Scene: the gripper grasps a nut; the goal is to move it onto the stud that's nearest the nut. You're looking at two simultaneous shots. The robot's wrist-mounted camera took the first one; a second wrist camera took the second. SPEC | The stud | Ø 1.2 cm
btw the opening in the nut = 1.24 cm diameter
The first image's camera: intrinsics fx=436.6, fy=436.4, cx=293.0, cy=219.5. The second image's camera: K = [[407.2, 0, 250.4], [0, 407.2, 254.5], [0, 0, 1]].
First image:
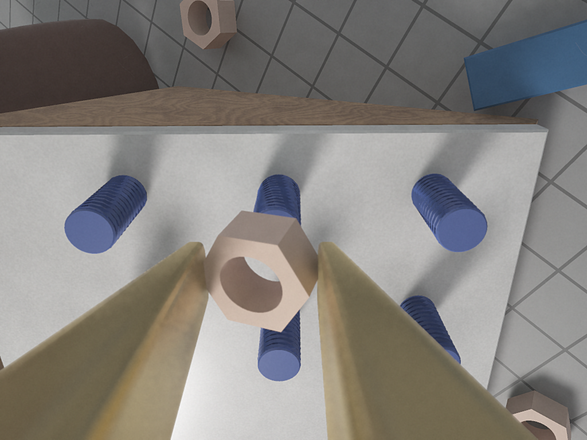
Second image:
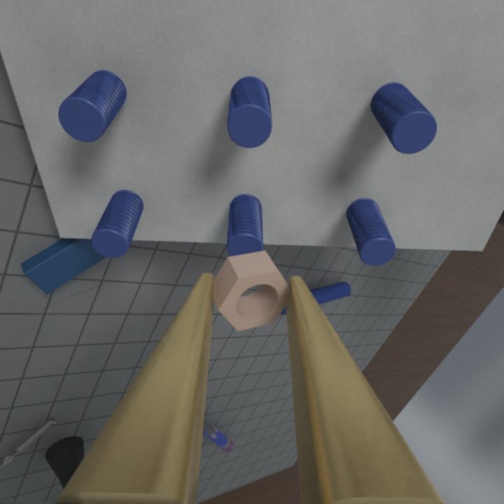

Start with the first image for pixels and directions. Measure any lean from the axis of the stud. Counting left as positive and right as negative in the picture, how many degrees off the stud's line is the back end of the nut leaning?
18°
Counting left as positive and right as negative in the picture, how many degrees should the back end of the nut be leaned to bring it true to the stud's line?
-18°
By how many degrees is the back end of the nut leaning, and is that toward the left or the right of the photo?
18°, toward the left.
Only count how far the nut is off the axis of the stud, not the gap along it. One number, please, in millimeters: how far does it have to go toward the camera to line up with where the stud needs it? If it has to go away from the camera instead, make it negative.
-1.0 mm
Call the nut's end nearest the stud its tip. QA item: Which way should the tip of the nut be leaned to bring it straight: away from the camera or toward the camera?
The tip should be leaned 7° away from the camera.
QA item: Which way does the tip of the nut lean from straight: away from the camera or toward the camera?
The tip leans 7° toward the camera.
